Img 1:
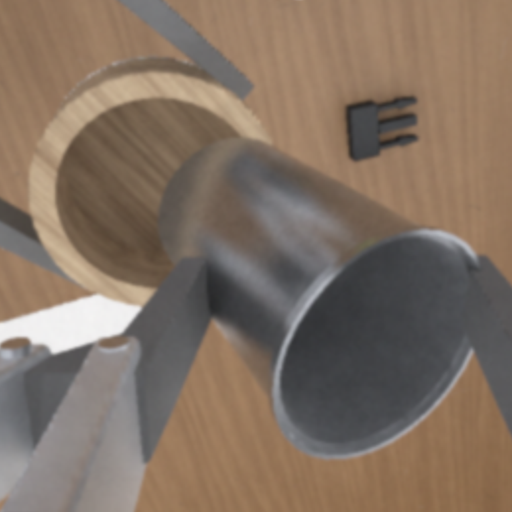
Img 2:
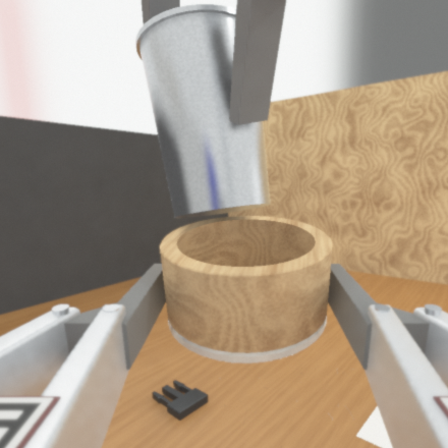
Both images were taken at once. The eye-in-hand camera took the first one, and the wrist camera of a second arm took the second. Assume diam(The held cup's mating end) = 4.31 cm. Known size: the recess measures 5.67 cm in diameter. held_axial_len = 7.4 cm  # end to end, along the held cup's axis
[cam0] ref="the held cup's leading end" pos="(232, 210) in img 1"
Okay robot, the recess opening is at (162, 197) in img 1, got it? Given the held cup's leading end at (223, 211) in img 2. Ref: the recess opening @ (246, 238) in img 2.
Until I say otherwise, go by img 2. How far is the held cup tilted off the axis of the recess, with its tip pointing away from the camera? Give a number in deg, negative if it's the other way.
-18
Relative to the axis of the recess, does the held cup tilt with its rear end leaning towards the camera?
No
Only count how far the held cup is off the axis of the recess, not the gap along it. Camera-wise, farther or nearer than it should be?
Farther
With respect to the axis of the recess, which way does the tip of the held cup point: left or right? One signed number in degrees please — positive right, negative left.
7
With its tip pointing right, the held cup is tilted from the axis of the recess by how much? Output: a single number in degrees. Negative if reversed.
7
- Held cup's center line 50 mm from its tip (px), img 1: (326, 294)
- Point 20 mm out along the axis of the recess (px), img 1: (164, 221)
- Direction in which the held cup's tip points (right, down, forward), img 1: [-0.55, -0.40, 0.74]
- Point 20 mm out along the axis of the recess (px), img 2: (245, 191)
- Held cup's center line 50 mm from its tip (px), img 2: (206, 98)
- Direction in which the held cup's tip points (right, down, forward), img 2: [0.14, 0.99, 0.06]
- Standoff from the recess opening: 8 mm
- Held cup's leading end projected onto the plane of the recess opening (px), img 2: (223, 227)
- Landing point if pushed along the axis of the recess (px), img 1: (229, 202)
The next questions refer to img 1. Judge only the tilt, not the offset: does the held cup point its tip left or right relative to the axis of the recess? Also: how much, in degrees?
Left, 17°
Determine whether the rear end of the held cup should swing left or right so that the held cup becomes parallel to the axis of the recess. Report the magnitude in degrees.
Left, 17°
